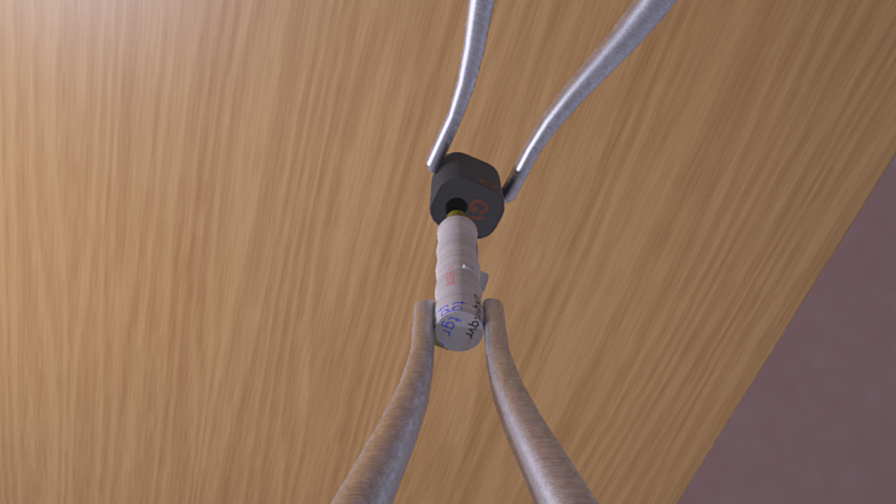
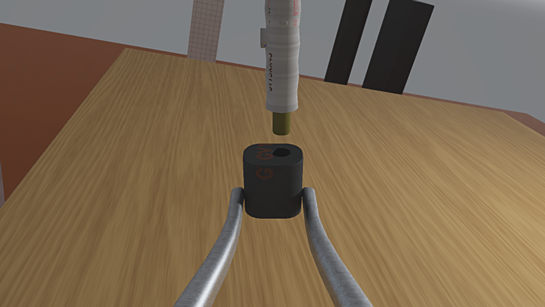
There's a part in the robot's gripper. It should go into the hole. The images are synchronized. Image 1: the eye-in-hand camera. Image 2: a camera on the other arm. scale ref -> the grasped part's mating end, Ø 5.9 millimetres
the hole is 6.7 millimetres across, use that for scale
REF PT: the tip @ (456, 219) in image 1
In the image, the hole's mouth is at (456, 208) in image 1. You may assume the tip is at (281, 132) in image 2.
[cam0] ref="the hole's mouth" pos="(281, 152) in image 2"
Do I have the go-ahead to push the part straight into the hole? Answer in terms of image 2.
Yes. It's lined up and straight, so push it straight in.
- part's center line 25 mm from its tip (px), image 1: (457, 263)
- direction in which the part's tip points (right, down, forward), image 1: [0.00, -0.47, 0.89]
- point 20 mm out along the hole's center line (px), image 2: (281, 96)
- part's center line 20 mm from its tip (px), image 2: (282, 73)
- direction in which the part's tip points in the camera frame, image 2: [0.00, 0.88, 0.47]
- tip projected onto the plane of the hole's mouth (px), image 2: (281, 152)
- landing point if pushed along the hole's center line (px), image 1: (456, 208)
